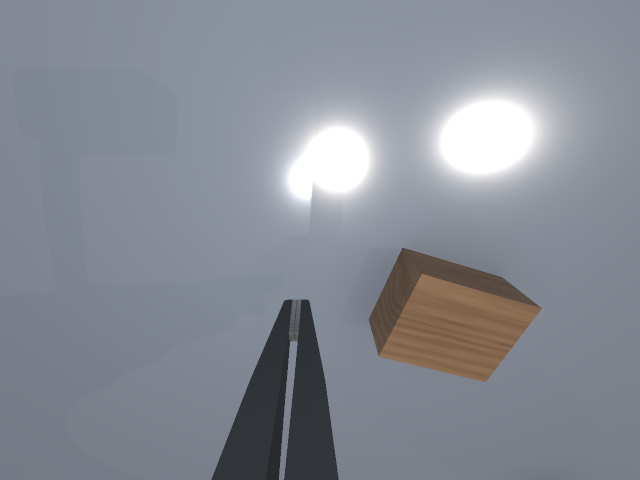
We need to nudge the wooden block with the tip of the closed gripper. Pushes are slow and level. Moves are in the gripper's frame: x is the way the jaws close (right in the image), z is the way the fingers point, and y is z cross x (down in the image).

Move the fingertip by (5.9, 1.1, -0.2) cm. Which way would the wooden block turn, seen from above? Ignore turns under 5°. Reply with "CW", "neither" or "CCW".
neither

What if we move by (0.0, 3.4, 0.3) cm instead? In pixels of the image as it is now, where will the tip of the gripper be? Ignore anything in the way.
(300, 340)

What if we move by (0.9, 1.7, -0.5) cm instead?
(316, 331)

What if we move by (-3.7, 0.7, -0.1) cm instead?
(225, 314)

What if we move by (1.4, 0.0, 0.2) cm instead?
(325, 300)

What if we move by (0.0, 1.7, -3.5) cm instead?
(293, 392)

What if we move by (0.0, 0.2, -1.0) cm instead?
(296, 321)
